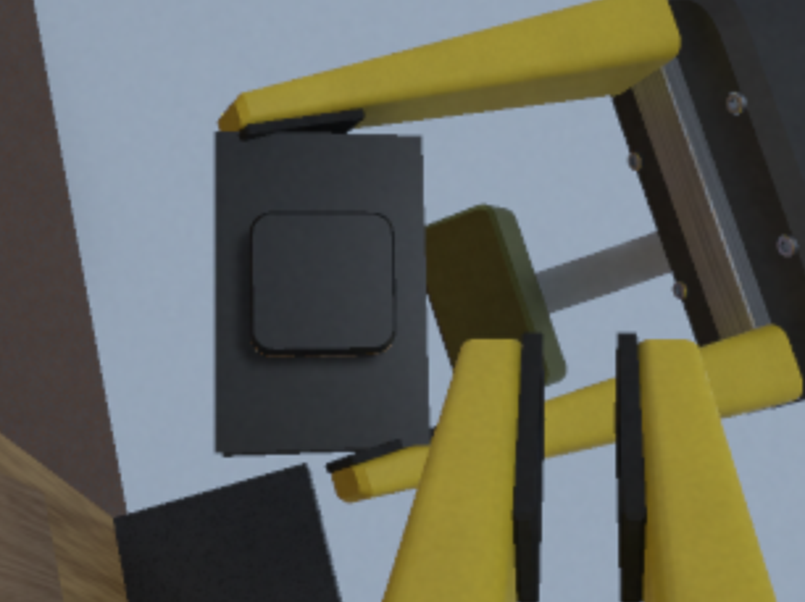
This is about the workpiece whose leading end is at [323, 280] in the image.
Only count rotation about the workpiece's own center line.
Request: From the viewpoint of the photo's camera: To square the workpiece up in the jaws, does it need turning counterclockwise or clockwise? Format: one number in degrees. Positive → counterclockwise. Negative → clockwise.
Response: 17

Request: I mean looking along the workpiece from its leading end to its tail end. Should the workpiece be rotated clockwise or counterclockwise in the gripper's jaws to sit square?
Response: counterclockwise

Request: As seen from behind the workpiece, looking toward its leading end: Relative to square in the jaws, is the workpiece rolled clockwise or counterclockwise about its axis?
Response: counterclockwise
